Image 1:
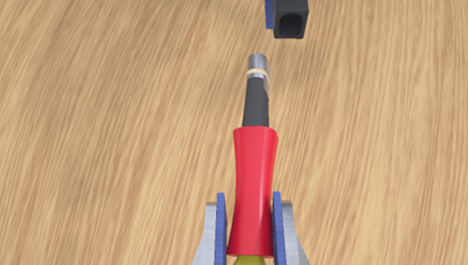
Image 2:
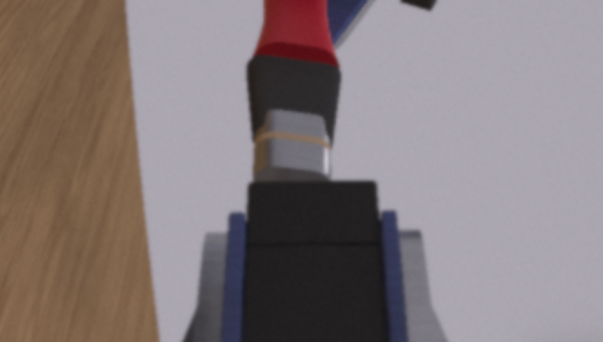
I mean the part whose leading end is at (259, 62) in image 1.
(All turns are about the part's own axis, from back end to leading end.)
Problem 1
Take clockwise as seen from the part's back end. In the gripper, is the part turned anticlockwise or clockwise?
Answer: anticlockwise

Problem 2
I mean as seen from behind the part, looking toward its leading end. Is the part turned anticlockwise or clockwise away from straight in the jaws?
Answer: anticlockwise

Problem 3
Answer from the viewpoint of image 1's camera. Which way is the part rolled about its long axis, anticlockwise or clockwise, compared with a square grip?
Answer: anticlockwise

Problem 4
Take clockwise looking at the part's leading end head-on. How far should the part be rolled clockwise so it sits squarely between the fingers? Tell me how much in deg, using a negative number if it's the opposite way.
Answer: -11
